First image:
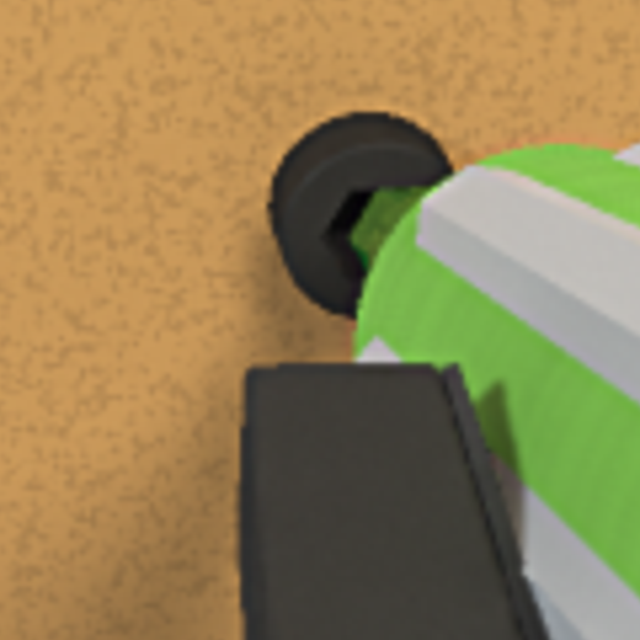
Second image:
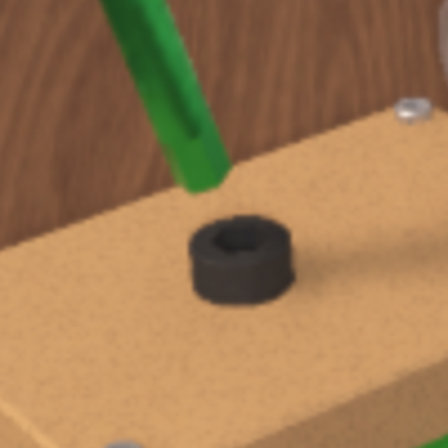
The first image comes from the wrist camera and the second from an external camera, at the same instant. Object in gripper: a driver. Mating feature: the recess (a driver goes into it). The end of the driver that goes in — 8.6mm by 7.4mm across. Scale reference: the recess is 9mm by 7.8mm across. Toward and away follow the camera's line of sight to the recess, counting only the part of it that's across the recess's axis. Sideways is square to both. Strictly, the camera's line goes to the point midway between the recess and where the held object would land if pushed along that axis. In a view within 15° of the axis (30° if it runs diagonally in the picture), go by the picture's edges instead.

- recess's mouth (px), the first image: (377, 234)
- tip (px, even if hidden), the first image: (406, 237)
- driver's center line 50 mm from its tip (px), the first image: (554, 343)
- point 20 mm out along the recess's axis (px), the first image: (427, 342)
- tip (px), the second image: (205, 178)
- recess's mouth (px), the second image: (239, 238)
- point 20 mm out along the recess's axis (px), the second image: (228, 117)
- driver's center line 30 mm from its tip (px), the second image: (137, 13)
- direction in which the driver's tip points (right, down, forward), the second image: [0.25, 0.74, 0.63]
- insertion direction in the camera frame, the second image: [0.04, 0.87, 0.49]
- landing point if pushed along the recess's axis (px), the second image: (212, 249)
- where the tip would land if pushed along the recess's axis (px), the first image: (378, 179)
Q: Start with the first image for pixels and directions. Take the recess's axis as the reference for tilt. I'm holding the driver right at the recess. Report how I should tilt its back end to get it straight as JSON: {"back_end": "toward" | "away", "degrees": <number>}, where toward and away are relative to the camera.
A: {"back_end": "away", "degrees": 15}
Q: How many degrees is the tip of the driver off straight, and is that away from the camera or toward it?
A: 15°, away from the camera
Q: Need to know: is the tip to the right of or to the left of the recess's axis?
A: right
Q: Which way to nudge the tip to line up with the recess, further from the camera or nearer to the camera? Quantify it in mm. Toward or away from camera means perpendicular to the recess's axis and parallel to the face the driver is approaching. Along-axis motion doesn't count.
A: further, 4 mm
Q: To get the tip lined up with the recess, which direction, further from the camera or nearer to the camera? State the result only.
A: further
